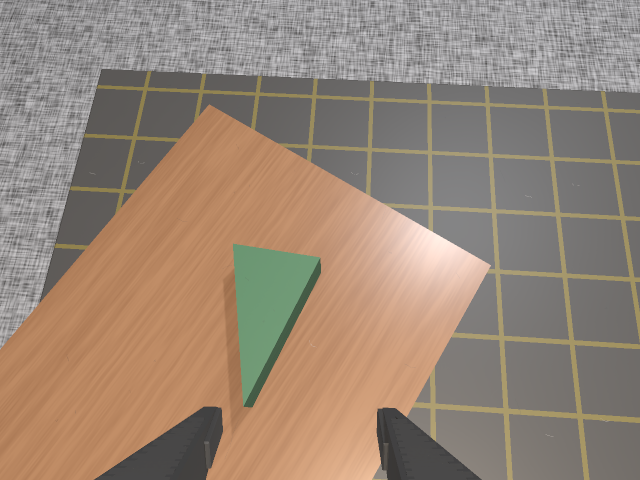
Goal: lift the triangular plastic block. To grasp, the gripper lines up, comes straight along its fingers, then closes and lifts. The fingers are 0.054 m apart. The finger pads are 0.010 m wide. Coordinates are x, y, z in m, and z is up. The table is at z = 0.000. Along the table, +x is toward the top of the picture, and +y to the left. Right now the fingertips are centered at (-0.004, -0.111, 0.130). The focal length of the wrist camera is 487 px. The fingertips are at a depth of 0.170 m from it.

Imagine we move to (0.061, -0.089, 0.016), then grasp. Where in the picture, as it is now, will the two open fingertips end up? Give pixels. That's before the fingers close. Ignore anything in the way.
(231, 304) and (319, 304)

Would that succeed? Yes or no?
Yes

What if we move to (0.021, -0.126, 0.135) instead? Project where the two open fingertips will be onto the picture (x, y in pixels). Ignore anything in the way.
(266, 343) and (417, 343)

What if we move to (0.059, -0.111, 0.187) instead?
(197, 182) and (386, 182)
